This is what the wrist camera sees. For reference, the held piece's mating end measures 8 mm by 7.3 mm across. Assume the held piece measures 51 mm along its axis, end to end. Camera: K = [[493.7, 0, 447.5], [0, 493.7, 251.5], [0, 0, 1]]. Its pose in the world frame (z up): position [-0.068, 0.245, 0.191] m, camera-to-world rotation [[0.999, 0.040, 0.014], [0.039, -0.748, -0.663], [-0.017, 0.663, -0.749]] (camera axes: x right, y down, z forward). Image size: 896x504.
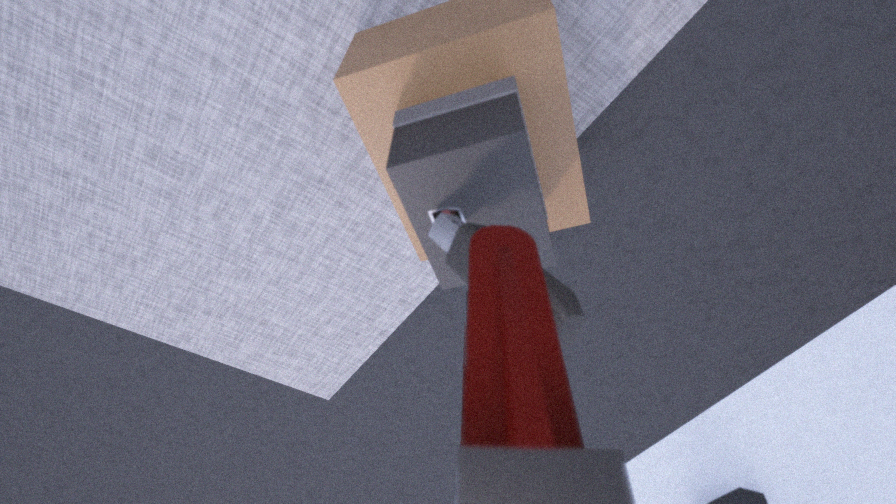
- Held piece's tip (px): (443, 225)
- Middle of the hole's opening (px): (448, 220)
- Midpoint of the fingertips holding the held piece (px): (496, 268)
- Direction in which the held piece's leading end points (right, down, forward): [-0.53, -0.48, 0.70]
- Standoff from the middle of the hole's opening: 2.5 mm
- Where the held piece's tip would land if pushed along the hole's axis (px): (443, 220)
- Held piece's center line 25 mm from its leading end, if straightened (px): (440, 288)
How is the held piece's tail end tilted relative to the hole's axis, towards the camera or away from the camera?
Towards
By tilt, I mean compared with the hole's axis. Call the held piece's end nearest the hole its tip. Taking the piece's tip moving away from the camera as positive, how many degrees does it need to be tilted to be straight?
-8°
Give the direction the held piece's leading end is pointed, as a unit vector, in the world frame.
[-0.54, -0.13, -0.83]
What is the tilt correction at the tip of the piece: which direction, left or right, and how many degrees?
Right, 32°
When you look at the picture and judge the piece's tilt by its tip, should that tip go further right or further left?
The tip should go further right.
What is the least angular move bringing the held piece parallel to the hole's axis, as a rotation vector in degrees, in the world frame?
[8, -32, 0]
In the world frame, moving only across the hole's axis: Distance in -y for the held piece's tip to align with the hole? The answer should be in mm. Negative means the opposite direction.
+0.2
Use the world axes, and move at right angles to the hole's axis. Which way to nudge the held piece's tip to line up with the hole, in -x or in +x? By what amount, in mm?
1.4 mm +x
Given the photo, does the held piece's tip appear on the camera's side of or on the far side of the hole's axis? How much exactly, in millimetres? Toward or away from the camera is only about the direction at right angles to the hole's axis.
0.2 mm to the camera's side
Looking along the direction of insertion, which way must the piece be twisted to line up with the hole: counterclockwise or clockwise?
clockwise
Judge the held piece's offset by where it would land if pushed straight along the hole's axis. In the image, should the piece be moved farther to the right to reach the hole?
Yes
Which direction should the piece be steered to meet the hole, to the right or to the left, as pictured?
It should be steered to the right.
